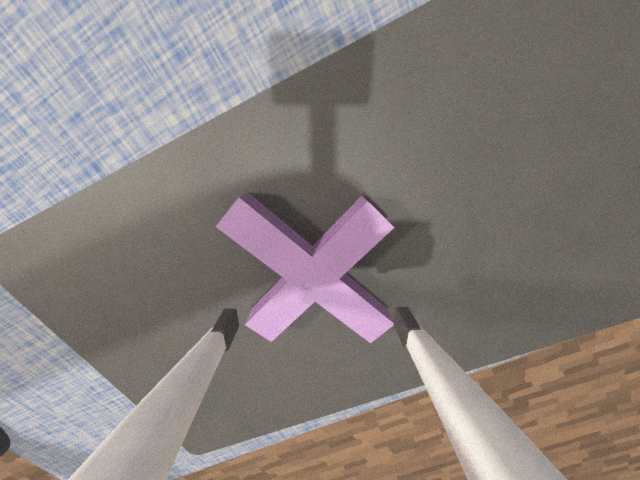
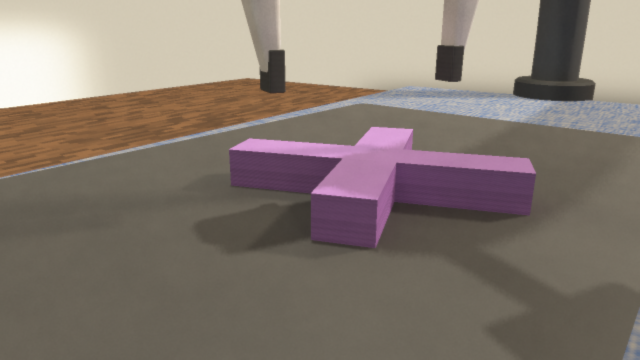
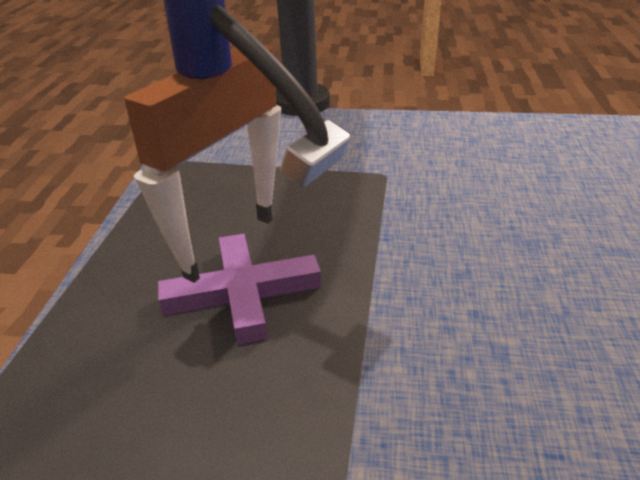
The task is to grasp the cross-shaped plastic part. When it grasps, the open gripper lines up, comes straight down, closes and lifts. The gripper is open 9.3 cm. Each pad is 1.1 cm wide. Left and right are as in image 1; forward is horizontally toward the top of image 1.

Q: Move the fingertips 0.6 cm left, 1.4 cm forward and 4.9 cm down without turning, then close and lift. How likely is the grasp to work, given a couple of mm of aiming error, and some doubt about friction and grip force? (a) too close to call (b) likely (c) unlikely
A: b

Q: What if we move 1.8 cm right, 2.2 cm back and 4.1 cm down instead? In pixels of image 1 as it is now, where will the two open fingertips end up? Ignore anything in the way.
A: [281, 305] and [397, 304]

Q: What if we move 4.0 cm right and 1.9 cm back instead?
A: [306, 341] and [453, 340]

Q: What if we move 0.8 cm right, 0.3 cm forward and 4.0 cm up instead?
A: [225, 374] and [442, 372]

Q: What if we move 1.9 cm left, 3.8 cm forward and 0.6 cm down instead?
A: [198, 254] and [364, 253]

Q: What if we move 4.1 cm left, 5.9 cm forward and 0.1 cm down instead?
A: [142, 221] and [327, 220]

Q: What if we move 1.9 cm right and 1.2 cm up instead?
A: [265, 331] and [434, 329]

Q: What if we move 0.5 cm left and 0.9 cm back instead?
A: [232, 329] and [384, 327]
